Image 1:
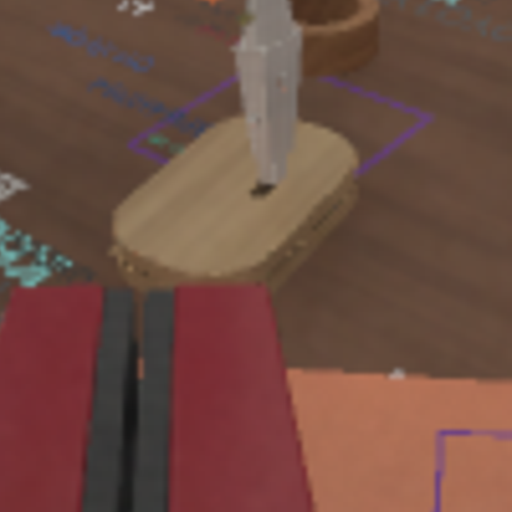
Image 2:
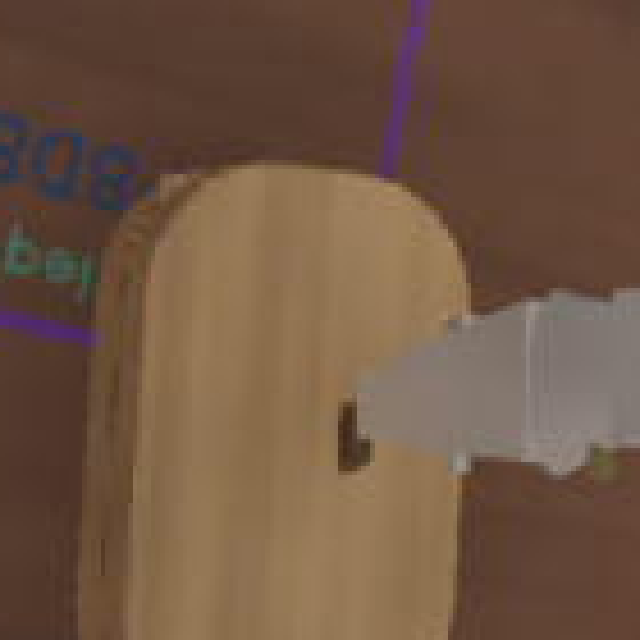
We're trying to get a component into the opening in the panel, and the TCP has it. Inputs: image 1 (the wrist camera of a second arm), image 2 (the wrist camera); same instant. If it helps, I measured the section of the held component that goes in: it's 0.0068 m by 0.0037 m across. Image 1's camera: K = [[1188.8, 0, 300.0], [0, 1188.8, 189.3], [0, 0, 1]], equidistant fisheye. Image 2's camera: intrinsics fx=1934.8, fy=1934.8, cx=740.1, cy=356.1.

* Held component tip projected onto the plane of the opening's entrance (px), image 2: [368, 406]
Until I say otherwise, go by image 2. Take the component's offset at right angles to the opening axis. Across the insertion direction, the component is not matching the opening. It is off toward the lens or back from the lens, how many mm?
Back from the lens, 0.9 mm.
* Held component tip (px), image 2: [373, 406]
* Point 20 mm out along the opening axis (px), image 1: [257, 104]
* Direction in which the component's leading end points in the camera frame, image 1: [0.03, 0.88, 0.48]
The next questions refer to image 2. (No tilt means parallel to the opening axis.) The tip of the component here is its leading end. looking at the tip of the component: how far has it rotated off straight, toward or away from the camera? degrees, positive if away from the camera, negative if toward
+3.7°
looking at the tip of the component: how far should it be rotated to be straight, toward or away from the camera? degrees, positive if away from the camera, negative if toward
-3.7°
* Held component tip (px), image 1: [274, 177]
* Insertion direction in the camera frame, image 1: [0.04, 0.81, 0.58]
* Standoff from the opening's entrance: 0.8 mm
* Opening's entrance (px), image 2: [357, 438]
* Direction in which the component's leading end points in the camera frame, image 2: [-0.65, 0.09, 0.75]
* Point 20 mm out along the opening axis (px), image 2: [481, 450]
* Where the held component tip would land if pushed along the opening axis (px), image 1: [275, 181]
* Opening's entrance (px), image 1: [262, 187]
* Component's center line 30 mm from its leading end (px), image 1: [268, 42]
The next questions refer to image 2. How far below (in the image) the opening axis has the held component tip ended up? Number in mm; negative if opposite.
-3.2
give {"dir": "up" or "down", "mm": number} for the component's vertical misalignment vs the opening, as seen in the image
{"dir": "up", "mm": 3.2}
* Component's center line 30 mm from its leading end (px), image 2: [552, 383]
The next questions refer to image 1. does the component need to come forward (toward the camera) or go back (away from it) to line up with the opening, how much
forward, 2.1 mm
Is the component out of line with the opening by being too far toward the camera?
No
